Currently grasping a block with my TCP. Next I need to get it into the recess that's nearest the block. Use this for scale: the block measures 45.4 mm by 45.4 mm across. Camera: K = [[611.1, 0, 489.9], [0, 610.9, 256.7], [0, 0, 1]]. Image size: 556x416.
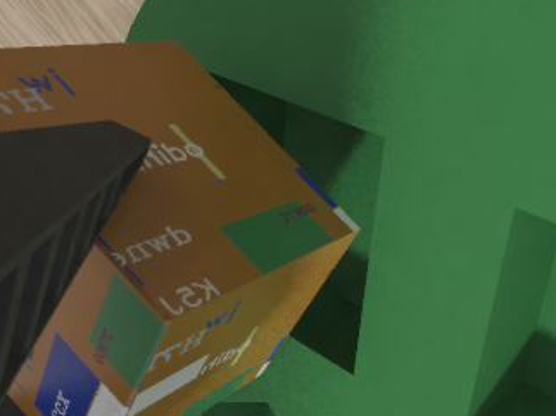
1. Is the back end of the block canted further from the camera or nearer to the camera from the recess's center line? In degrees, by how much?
4.5° nearer
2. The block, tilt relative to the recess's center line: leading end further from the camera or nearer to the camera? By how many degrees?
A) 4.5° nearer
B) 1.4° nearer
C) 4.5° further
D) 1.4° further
C
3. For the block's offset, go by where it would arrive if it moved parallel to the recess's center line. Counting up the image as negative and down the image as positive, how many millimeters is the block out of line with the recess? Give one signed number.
-2.3 mm
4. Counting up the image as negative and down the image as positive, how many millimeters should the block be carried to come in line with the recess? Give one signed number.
+2.3 mm
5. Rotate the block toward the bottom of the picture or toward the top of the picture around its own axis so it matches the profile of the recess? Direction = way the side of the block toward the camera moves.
up
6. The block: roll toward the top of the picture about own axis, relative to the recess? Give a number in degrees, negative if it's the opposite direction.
-27.9
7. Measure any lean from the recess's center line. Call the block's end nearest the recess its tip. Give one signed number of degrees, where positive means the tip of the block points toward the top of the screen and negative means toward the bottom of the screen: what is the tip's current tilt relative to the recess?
6.6
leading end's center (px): (224, 221)
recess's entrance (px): (278, 221)
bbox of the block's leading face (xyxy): [117, 39, 362, 373]
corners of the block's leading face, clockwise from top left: (178, 39), (362, 227), (262, 373), (117, 216)
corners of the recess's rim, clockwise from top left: (205, 70), (385, 137), (353, 375), (202, 282)
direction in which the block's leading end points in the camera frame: [0.44, -0.34, 0.83]
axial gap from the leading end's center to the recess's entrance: 11.8 mm
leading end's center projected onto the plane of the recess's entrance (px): (275, 210)
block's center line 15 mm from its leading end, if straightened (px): (144, 238)
